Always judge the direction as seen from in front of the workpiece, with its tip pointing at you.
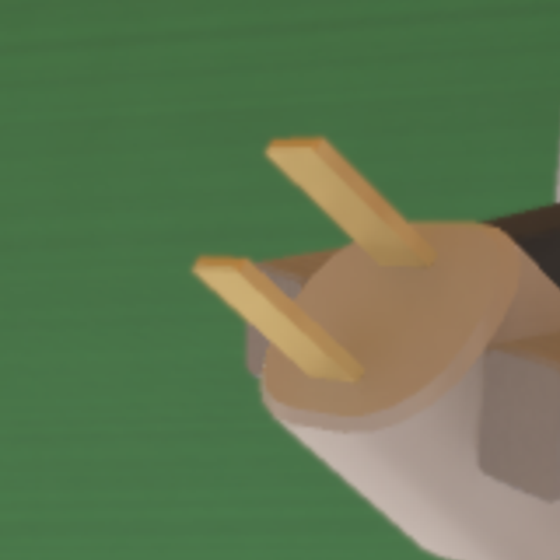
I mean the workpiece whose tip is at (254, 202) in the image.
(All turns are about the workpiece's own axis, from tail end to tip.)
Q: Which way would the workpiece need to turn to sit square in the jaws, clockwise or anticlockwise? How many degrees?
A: 10° clockwise

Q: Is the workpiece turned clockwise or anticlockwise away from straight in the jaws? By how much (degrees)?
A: 10° anticlockwise
